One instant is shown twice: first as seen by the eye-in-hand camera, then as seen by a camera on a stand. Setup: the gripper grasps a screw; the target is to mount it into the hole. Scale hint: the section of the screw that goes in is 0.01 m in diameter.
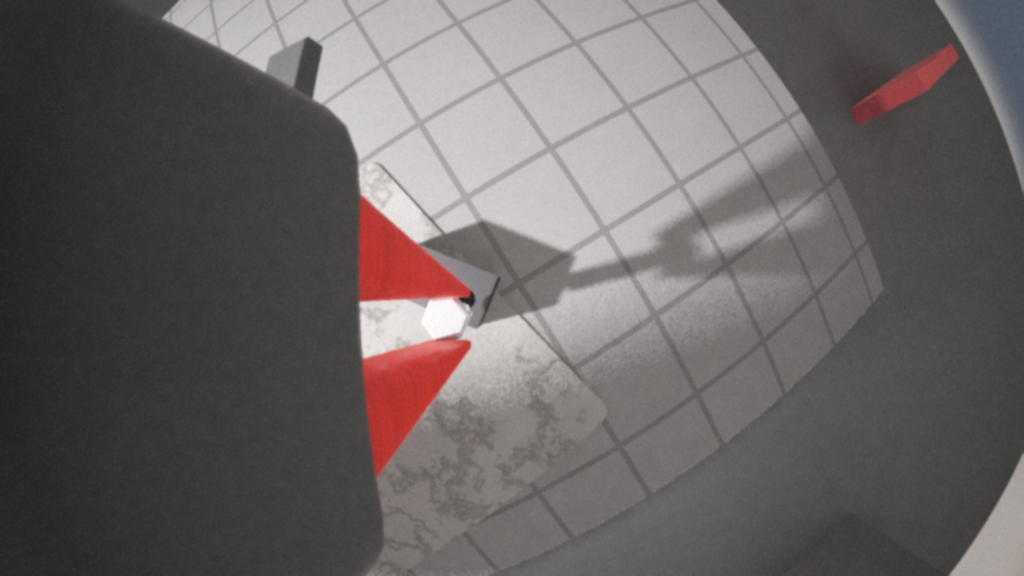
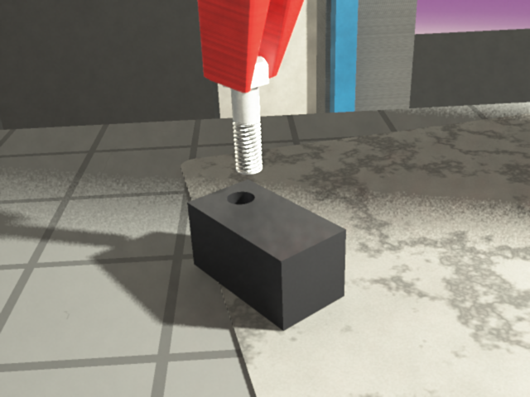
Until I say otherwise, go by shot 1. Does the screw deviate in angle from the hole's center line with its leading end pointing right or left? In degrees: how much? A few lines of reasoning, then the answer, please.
Leading end at (461, 313)
30 mm back along its center line: (449, 317)
If it were straight, that would be at (449, 317)
The difference has a component of 0.0 px left
At about 2.49 px/mm, that's 0.0 / 2.49 = 0.0 mm
Its rear end leans asin(0.0 / 30) = 0° that way
=> 0°
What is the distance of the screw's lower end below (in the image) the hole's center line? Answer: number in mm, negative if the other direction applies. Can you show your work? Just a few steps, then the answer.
Leading end at (461, 313), hole at (465, 299)
Gap along the axis ≈ 9.0 mm
Pushed straight in, it lands at (464, 312)
Its miss has a component of 13.1 px down in the image
Scale that way ≈ 2.03 px/mm
Offset = 13.1 / 2.03 = 6.5 mm
=> +6.5
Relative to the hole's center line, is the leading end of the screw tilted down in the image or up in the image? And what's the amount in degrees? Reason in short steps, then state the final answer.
Leading end at (461, 313)
30 mm back along its center line: (449, 317)
If it were straight, that would be at (449, 317)
The difference has a component of 0.0 px down in the image
At about 2.54 px/mm, that's 0.0 / 2.54 = 0.0 mm
Its rear end leans asin(0.0 / 30) = 0° that way
=> 0°
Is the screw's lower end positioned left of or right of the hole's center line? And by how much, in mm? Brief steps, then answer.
Leading end at (461, 313), hole at (465, 299)
Gap along the axis ≈ 9.0 mm
Pushed straight in, it lands at (464, 312)
Its miss has a component of 0.7 px left
Scale that way ≈ 2.0 px/mm
Offset = 0.7 / 2.0 = 0.4 mm
=> left, 0.4 mm
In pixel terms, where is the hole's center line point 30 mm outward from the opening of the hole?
(454, 300)
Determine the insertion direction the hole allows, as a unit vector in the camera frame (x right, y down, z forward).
[0.00, 0.01, 1.00]
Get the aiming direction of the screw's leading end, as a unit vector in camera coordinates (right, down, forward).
[0.00, 0.01, 1.00]
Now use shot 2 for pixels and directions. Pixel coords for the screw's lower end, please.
(249, 169)
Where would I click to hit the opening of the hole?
(240, 197)
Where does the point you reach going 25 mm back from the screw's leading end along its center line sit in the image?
(245, 104)
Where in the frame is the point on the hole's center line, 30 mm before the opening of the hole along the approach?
(235, 121)
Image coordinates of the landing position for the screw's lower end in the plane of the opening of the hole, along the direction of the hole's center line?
(250, 191)
